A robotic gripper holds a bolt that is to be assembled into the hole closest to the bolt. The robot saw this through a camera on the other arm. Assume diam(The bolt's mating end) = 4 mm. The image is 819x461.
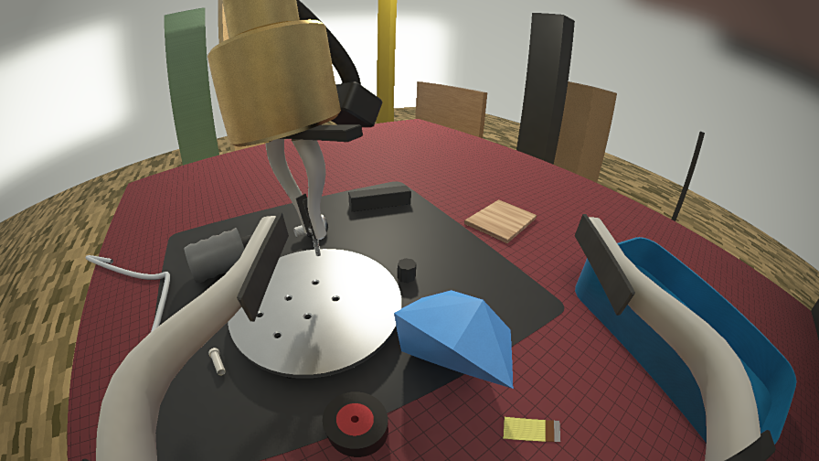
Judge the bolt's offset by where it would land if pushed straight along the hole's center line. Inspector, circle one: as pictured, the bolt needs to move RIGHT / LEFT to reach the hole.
Left
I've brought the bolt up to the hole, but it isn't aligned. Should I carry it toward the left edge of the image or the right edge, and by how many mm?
The left edge, 6 mm
